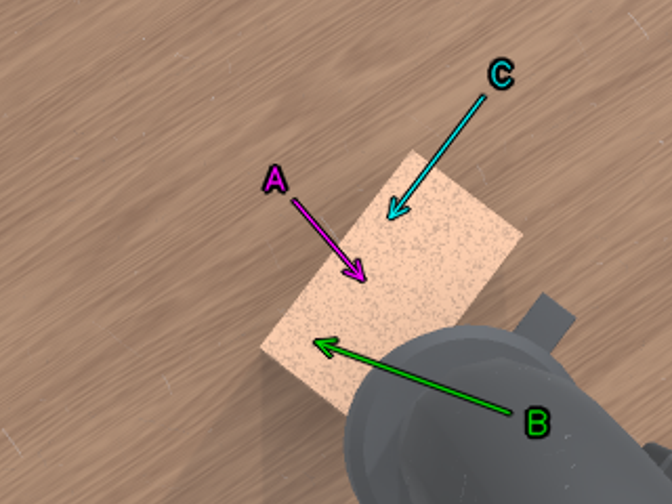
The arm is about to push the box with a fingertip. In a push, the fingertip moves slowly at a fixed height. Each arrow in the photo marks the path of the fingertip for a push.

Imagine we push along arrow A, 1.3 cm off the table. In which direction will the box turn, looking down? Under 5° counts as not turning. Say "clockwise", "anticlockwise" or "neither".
neither
